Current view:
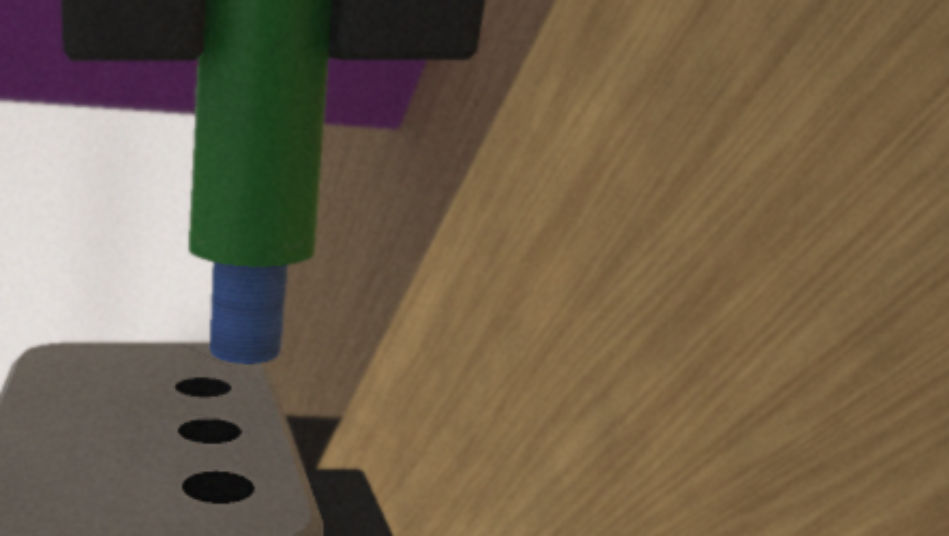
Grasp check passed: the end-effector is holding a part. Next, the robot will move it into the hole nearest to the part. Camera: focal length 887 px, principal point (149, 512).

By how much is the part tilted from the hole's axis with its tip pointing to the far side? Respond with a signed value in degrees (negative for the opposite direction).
2

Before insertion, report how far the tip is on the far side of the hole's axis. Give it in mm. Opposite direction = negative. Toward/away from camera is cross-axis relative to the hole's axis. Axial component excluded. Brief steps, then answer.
Tip at (244, 351), hole at (218, 486)
Gap along the axis ≈ 11.0 mm
Pushed straight in, it lands at (238, 470)
Its miss has a component of 17.1 px to the far side
Scale that way ≈ 5.02 px/mm
Offset = 17.1 / 5.02 = 3.4 mm
Answer: 3.4

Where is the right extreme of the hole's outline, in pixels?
(254, 488)

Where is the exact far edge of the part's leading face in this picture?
(244, 340)

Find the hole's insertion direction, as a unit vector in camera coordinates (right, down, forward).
[0.00, 0.88, 0.48]
